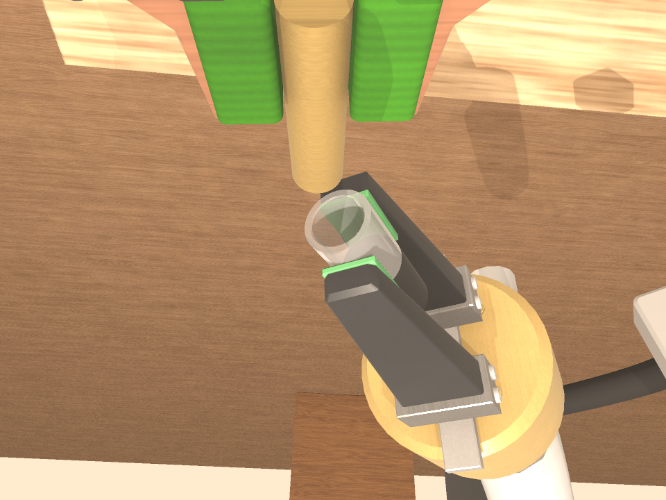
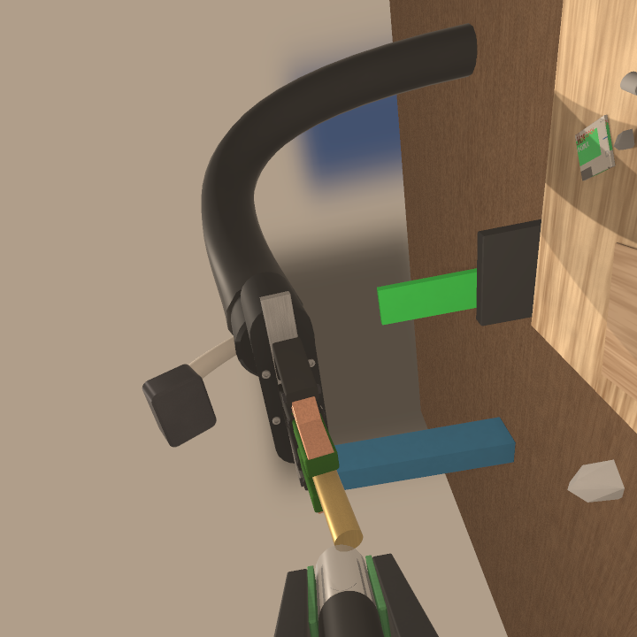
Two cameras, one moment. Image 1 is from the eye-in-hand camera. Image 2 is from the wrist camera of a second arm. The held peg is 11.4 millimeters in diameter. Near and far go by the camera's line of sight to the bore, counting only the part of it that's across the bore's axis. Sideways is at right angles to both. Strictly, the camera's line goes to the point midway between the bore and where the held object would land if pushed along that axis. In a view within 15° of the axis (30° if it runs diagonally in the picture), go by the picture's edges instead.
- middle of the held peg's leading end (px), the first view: [317, 170]
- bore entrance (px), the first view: [337, 220]
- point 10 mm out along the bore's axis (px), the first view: [318, 198]
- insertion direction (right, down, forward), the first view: [0.41, 0.45, 0.79]
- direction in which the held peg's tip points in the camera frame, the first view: [-0.02, 0.38, 0.93]
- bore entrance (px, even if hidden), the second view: [340, 569]
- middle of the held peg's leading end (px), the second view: [348, 540]
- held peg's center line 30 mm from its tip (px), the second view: [327, 481]
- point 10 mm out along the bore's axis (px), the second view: [338, 552]
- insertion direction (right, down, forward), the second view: [0.04, 0.01, -1.00]
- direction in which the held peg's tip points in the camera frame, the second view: [0.25, 0.39, -0.88]
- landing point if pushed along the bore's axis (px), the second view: [353, 563]
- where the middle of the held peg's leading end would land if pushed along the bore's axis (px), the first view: [341, 202]
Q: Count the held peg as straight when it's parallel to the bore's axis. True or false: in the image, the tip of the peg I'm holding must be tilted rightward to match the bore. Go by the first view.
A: True
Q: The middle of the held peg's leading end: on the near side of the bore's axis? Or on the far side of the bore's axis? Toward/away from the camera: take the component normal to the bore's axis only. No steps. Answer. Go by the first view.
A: far side
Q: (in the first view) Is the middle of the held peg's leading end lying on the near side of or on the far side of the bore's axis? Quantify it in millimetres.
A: far side, 3.4 mm
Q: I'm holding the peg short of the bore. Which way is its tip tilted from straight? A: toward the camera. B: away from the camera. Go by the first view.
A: B
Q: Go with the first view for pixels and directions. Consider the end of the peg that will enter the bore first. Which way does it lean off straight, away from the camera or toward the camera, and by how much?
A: Away from the camera, 20.2°
